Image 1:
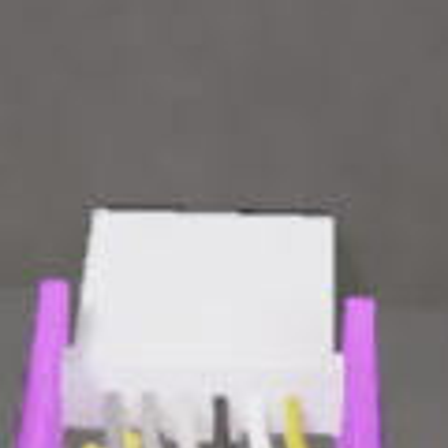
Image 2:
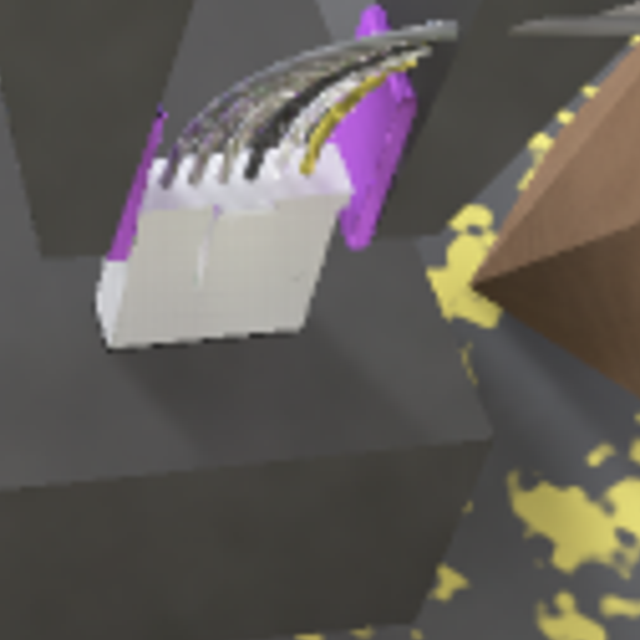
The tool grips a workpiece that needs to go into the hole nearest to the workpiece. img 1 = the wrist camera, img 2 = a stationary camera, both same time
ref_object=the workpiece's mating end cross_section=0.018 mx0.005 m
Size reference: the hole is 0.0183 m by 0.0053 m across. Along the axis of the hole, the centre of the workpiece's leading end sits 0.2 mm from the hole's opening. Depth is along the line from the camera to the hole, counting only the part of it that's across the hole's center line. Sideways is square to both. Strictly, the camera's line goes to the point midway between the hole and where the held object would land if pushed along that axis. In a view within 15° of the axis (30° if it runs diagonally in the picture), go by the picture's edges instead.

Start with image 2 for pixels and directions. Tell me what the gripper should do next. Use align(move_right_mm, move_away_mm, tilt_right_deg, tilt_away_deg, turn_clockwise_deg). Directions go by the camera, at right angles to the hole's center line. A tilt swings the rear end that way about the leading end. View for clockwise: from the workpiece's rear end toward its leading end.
align(0.0, 0.1, 1, 0, 0)
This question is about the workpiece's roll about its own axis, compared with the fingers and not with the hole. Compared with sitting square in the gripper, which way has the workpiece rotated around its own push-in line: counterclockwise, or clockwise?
It has rotated counterclockwise, by 2.4 degrees.
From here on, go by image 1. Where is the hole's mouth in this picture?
[213, 238]
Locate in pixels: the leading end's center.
[213, 240]
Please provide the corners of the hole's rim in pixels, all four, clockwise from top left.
[94, 205], [333, 212], [330, 269], [96, 263]
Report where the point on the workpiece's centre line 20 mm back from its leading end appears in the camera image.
[202, 398]
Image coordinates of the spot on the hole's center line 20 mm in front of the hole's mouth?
[204, 397]
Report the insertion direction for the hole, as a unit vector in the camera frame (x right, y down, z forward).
[0.02, -0.66, 0.75]
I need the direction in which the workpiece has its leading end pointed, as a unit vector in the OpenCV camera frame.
[0.02, -0.66, 0.75]
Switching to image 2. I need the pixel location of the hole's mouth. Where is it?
[196, 319]
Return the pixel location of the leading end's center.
[197, 318]
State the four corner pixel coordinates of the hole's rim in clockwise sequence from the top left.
[92, 305], [284, 286], [301, 332], [106, 352]
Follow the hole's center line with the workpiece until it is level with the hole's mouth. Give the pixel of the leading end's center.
[196, 319]
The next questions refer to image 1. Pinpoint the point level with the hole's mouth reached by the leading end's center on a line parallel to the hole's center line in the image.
[213, 238]
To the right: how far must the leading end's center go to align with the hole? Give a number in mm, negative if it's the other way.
0.0
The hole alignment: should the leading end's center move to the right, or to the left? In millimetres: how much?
0.0 mm
